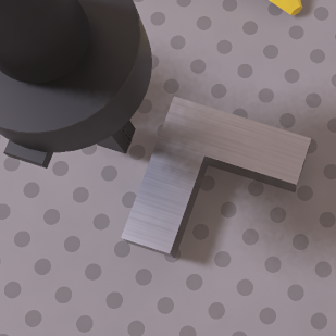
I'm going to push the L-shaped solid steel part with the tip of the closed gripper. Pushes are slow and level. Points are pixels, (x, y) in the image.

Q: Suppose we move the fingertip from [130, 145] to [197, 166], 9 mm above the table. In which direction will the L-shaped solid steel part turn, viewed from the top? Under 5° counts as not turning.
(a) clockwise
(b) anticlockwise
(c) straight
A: c

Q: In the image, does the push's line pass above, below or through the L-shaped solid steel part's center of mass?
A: Through it

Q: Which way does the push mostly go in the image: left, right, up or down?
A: right
